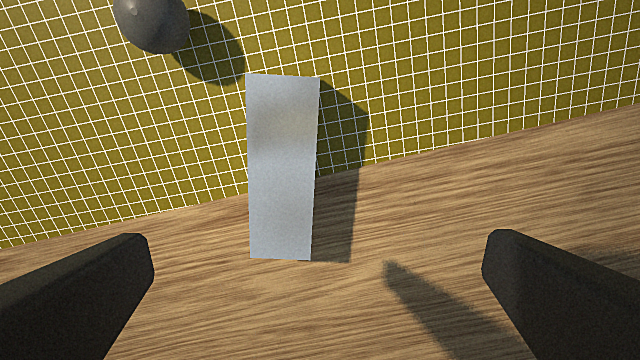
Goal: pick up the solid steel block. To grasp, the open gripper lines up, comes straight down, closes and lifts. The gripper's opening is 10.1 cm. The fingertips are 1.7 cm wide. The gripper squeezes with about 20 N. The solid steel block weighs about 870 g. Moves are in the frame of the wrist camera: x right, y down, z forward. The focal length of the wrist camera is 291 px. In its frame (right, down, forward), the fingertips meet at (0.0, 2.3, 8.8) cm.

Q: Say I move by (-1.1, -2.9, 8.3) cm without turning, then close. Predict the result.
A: It's held firmly, and lifts cleanly.

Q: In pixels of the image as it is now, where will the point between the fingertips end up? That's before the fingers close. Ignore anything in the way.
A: (300, 168)

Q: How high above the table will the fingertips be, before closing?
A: 1.5 cm

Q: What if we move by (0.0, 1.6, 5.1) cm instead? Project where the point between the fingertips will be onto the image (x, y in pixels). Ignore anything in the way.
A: (319, 259)

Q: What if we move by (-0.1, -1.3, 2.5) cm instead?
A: (315, 205)

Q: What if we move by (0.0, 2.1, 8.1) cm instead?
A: (319, 254)

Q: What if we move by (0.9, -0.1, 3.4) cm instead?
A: (340, 230)

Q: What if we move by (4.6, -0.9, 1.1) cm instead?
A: (453, 220)

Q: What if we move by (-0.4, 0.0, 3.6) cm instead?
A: (309, 232)

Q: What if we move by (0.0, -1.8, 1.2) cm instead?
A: (318, 192)
